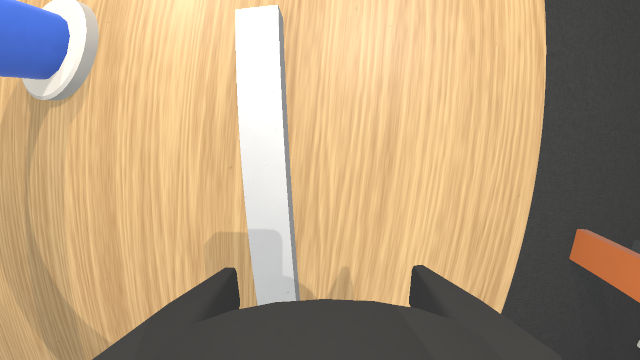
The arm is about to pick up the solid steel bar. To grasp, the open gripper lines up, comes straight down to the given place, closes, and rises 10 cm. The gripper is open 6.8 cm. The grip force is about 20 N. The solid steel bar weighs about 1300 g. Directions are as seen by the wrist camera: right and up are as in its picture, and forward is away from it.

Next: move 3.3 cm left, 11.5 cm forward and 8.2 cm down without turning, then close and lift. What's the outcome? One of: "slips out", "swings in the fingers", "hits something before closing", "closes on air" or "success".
swings in the fingers
